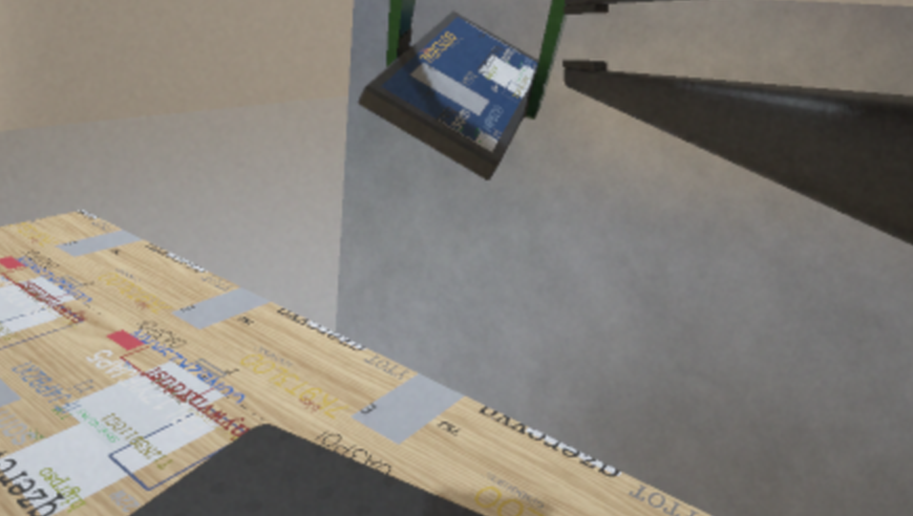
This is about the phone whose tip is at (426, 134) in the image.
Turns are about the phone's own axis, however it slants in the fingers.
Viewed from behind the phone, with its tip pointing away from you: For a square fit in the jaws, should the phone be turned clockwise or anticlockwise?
clockwise
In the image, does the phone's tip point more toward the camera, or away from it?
toward
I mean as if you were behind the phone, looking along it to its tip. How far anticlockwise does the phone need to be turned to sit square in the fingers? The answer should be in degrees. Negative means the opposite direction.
-16
